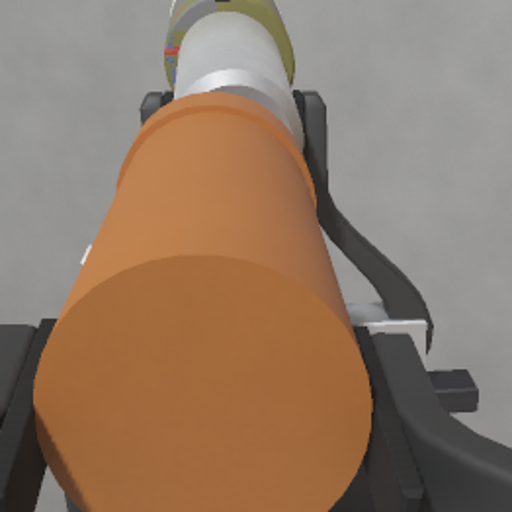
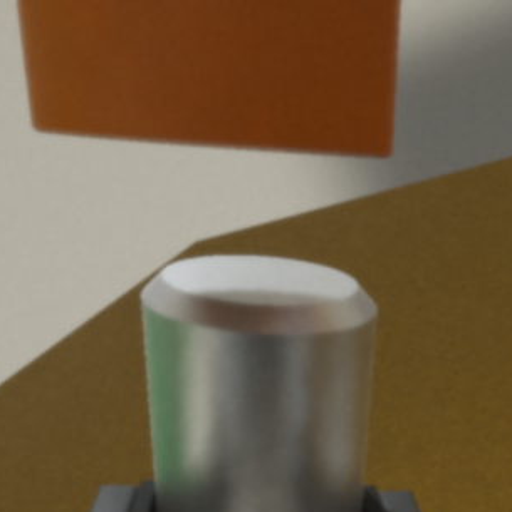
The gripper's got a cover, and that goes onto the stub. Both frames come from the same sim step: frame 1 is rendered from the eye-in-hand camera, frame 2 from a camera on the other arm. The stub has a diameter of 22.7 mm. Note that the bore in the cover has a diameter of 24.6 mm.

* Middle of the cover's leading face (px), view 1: [218, 187]
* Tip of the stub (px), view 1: [237, 142]
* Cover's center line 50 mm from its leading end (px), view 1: [214, 276]
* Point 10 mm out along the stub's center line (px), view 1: [239, 158]
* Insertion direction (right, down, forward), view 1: [-0.17, -0.53, 0.83]
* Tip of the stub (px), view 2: [261, 278]
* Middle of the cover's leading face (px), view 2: [219, 144]
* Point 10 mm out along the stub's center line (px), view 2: [262, 163]
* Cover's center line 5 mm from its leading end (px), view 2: [217, 75]
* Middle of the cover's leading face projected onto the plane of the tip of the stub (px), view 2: [222, 286]
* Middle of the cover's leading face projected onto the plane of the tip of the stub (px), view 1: [218, 166]
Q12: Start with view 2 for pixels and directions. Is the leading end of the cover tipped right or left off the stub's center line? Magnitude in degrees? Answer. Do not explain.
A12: Right, 1 degree
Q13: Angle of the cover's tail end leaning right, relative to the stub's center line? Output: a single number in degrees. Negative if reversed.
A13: -1
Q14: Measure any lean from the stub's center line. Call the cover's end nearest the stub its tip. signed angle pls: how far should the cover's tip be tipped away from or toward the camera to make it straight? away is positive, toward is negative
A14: +5°
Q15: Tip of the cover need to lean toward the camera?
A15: No
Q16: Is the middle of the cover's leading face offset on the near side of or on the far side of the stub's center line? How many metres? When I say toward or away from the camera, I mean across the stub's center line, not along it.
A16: Near side, 0.0040 m
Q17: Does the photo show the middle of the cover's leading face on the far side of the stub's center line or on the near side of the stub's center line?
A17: Near side
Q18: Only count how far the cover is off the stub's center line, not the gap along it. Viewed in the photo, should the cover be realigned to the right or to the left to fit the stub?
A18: Right
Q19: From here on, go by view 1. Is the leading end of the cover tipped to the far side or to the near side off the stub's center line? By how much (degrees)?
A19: Far side, 5 degrees
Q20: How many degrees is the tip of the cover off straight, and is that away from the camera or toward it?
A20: 5°, away from the camera
